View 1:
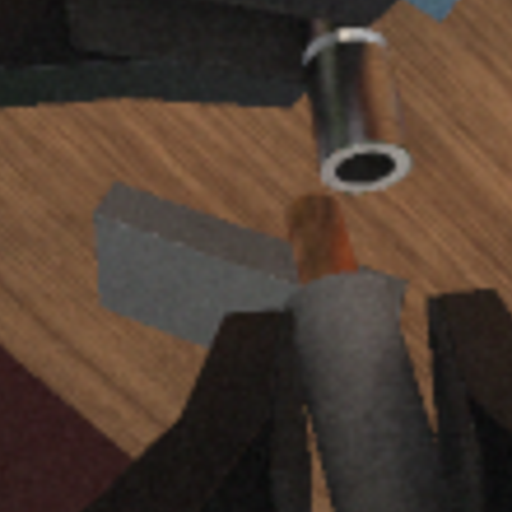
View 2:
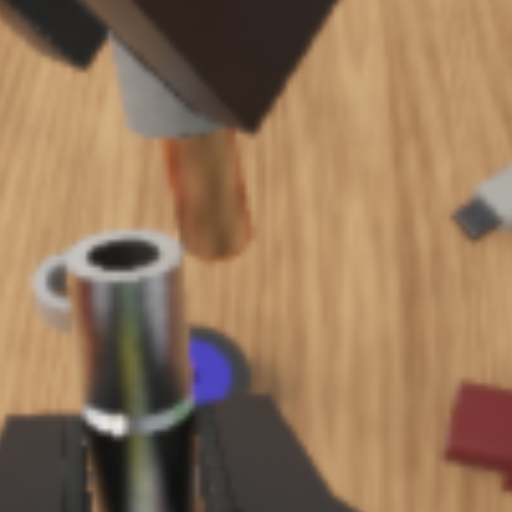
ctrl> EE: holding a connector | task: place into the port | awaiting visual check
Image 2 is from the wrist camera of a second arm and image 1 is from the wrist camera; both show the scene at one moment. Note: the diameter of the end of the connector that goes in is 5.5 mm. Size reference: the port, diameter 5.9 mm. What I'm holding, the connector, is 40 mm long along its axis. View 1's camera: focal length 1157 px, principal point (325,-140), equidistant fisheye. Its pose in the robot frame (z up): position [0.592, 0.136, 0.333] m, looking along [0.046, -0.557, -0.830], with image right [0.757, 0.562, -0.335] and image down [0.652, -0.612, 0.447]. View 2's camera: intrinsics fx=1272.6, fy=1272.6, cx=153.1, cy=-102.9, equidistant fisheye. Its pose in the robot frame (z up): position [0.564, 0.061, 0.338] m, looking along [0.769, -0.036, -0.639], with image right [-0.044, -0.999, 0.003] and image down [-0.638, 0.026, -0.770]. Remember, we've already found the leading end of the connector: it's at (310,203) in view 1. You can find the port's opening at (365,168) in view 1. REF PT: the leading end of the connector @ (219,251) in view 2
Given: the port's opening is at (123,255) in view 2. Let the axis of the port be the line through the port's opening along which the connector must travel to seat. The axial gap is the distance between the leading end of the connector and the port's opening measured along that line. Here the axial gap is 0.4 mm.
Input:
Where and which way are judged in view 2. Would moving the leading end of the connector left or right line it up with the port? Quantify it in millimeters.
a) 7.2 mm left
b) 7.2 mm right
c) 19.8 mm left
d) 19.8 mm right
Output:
a

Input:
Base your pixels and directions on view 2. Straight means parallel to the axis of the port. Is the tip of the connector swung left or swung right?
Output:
It's swung right.

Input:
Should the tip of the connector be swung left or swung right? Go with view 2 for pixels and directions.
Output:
It should be swung left.

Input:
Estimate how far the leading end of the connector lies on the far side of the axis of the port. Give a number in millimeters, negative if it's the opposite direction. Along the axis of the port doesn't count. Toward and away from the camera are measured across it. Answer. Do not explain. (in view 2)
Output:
-1.4
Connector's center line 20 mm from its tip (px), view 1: (359,385)
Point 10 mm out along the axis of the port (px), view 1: (380,261)
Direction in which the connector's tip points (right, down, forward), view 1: [-0.22, -0.63, 0.75]
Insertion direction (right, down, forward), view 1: [-0.12, -0.68, 0.72]
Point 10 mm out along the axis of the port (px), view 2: (113,133)
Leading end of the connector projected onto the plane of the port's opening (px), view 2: (219,256)
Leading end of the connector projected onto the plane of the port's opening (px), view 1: (309,200)

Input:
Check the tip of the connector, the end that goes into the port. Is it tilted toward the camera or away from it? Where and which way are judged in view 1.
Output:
Away from it
